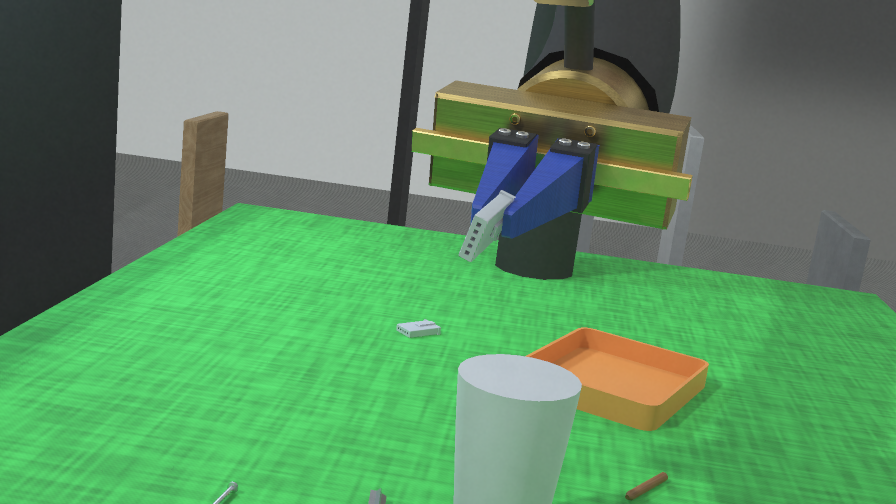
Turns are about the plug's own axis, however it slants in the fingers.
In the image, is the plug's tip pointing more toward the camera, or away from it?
Toward
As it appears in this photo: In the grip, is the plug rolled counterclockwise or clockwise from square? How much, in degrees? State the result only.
16° clockwise
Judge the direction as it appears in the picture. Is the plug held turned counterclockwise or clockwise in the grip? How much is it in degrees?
16° clockwise
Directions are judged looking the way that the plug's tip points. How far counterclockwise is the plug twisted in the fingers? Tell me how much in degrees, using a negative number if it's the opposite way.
16
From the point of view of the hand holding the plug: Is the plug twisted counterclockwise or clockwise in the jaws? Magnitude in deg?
16° counterclockwise
